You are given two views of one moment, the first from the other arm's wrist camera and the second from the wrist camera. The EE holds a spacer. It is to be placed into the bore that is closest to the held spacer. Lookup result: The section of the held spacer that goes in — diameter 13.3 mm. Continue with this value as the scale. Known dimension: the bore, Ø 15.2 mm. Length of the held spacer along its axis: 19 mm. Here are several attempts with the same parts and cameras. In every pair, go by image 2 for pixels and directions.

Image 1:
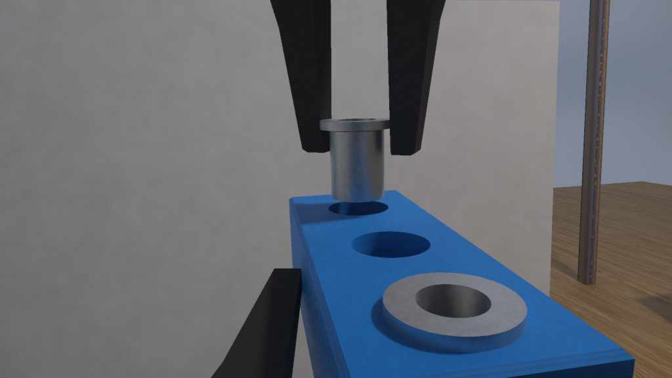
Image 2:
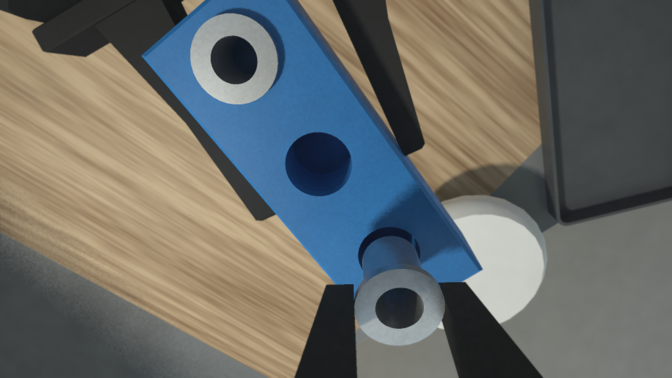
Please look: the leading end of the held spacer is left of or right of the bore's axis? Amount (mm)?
0.0 mm

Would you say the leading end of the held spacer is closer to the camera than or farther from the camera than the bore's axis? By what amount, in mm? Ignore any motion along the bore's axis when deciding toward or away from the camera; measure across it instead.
0.0 mm
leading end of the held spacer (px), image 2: (390, 261)
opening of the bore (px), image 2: (389, 255)
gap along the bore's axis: 3.0 mm

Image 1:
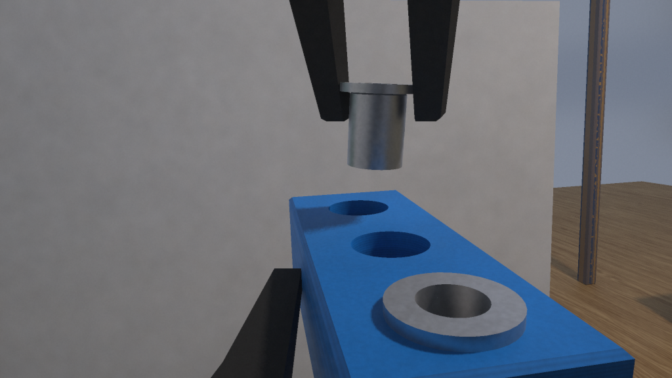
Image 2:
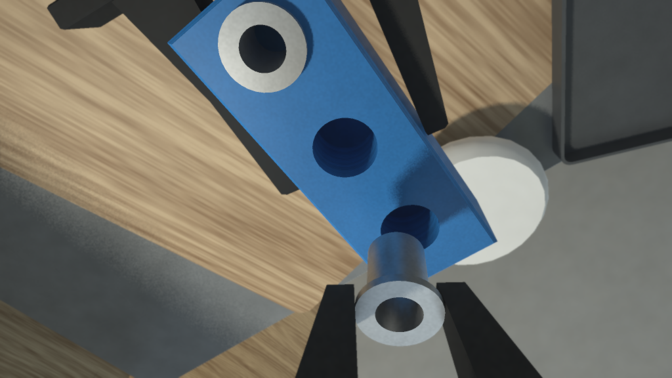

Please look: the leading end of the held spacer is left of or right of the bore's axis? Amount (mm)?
4.6 mm left

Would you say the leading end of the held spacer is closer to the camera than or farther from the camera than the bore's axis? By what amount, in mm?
1.8 mm closer
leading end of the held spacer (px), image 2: (395, 255)
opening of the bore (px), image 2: (409, 229)
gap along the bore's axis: 11.3 mm

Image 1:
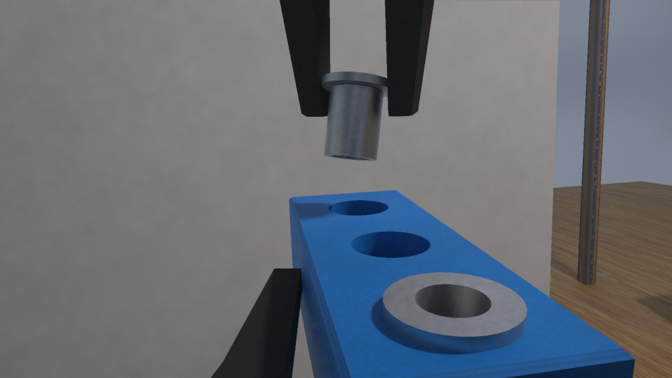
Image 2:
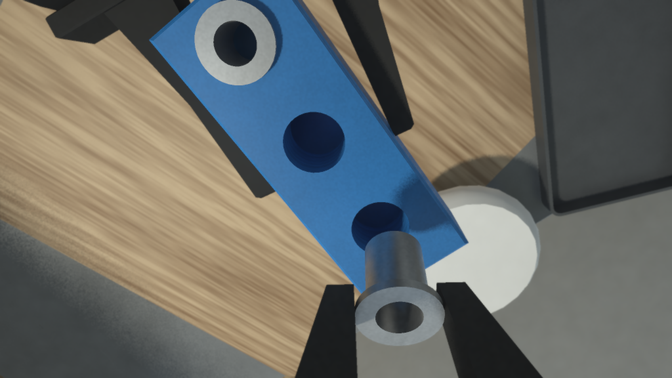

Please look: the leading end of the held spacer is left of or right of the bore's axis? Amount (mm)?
1.9 mm right

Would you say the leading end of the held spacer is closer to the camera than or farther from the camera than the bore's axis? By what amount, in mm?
0.6 mm farther
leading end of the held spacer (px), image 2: (393, 252)
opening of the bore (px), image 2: (380, 228)
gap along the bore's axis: 12.6 mm

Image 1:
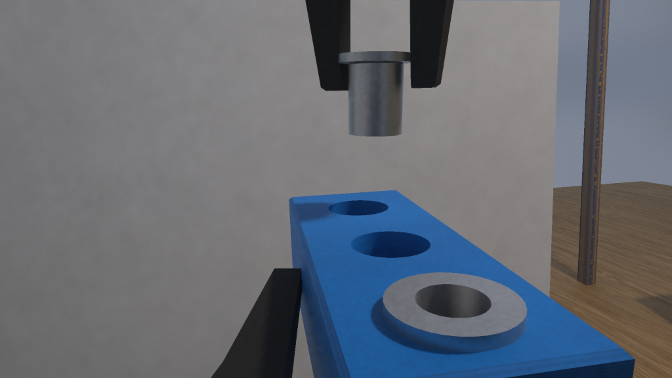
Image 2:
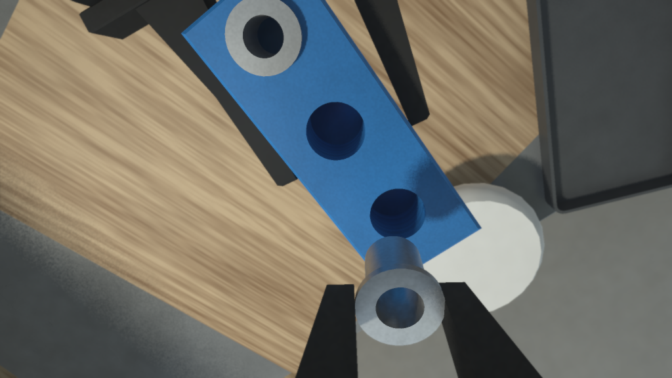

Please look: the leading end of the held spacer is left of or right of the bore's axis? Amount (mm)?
4.1 mm left

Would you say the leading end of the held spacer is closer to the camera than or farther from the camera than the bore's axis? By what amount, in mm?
3.4 mm farther
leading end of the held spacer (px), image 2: (392, 261)
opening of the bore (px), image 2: (397, 214)
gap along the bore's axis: 18.3 mm

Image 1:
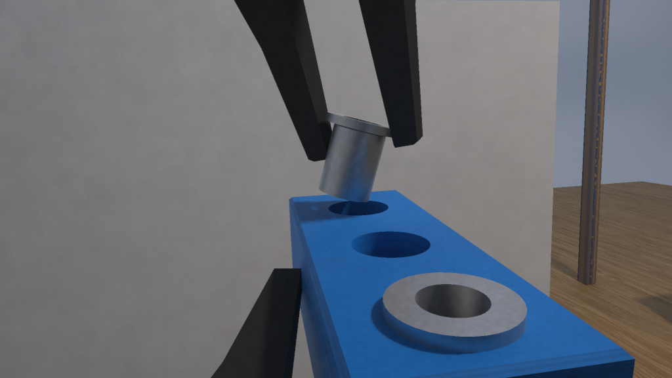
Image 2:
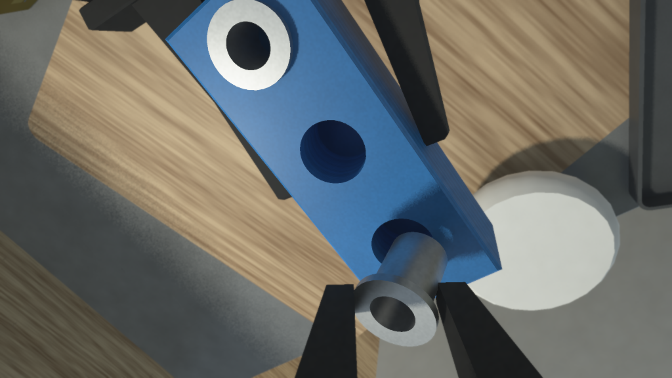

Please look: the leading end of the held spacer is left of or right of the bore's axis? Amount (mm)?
4.0 mm right

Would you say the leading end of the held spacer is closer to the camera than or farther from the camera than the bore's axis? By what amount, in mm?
0.1 mm closer
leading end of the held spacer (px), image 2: (419, 255)
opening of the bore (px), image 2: (402, 246)
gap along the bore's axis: 3.3 mm

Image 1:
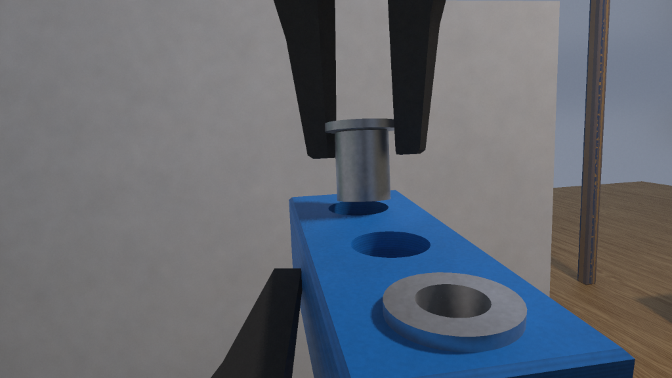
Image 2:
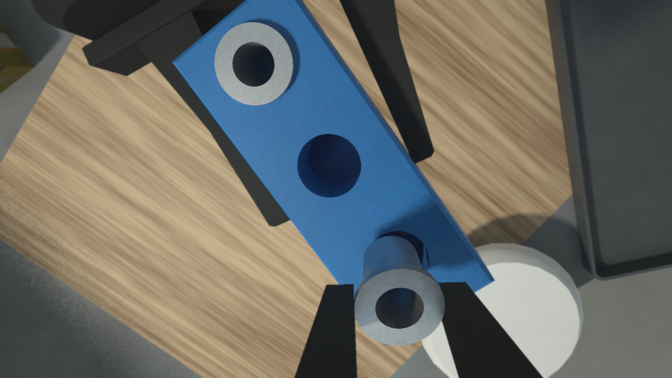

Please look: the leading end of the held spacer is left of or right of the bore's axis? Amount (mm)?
1.8 mm left

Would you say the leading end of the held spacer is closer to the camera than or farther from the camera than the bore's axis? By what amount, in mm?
1.0 mm closer
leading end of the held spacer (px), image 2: (390, 261)
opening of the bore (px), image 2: (397, 260)
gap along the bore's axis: 2.4 mm
